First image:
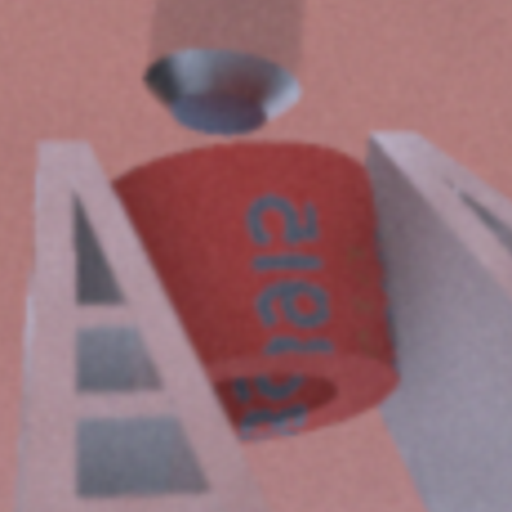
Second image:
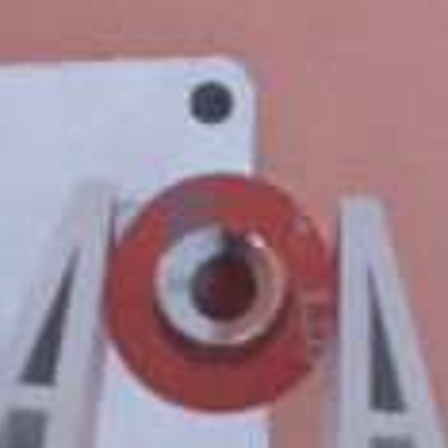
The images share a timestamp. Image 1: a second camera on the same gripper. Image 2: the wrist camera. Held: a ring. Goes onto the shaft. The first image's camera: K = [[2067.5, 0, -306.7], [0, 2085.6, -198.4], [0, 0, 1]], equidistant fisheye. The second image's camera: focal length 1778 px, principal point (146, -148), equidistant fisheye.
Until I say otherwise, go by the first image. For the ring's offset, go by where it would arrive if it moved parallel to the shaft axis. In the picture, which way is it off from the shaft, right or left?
right

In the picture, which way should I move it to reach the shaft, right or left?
left

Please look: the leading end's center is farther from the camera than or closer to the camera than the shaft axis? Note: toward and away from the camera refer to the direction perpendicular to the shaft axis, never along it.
Farther

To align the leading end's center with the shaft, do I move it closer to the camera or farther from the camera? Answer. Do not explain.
Closer

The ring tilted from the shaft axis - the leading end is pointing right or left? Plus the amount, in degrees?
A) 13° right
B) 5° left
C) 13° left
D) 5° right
C

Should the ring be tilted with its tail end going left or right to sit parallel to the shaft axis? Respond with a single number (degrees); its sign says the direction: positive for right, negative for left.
-13
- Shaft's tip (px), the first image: (218, 114)
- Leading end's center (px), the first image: (226, 200)
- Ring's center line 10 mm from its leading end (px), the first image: (243, 347)
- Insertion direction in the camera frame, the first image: [0.22, -0.82, 0.53]
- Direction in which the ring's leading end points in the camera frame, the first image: [0.00, -0.83, 0.56]
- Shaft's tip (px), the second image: (223, 288)
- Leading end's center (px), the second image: (221, 279)
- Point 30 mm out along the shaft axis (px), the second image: (308, 332)
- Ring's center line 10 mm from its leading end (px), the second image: (220, 293)
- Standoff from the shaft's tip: 5 mm
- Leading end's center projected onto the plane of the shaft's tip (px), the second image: (209, 273)
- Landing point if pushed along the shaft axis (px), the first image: (234, 126)

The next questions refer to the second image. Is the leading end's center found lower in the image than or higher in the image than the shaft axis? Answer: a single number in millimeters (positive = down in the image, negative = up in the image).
-1

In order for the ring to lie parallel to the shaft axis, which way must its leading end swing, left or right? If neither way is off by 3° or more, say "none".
Left

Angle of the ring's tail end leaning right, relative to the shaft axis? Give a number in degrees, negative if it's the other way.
-13
